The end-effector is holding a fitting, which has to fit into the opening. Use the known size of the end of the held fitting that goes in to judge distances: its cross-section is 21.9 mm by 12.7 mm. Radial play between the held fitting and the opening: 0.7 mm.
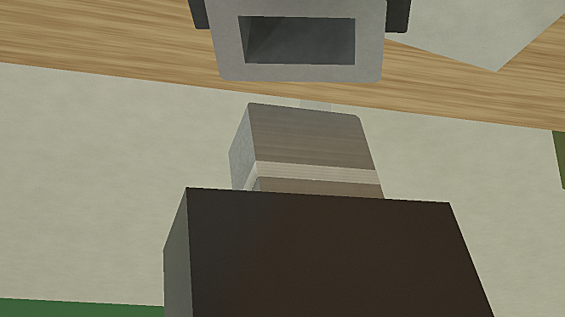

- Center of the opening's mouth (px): (298, 41)
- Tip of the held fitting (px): (293, 130)
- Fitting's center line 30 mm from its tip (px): (323, 270)
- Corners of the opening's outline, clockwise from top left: (237, 15), (356, 18), (354, 65), (245, 63)
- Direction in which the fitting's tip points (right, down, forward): [-0.25, -0.67, 0.70]
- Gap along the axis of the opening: 20.3 mm
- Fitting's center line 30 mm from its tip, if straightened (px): (282, 283)
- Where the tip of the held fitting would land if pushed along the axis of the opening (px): (299, 51)

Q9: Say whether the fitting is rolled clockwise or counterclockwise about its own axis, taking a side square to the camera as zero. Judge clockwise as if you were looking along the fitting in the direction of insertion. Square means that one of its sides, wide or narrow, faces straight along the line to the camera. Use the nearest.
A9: Clockwise

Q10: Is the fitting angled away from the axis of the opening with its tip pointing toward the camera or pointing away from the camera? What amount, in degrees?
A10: Away, 7°

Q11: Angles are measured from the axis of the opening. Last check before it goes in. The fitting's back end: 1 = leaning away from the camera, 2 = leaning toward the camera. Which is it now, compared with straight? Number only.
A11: 2

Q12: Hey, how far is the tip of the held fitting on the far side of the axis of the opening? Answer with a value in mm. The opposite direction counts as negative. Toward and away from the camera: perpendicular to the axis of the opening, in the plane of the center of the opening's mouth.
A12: 3.1

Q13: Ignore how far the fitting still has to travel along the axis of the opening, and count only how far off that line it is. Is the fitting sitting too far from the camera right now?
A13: Yes

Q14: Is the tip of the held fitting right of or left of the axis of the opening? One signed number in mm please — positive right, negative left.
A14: 0.4

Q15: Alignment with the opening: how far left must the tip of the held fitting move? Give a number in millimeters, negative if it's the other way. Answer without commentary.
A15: 0.4

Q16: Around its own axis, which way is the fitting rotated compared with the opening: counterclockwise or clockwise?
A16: Clockwise

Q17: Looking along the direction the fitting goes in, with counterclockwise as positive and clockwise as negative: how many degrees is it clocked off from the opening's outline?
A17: -22°

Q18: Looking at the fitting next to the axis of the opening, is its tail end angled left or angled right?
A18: Right
